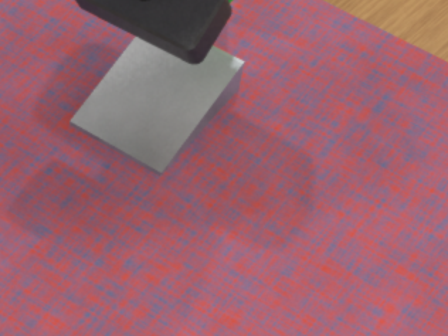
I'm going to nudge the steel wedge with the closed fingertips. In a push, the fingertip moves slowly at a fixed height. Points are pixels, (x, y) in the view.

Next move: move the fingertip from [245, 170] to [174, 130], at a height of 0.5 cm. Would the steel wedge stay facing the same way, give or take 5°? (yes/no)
no
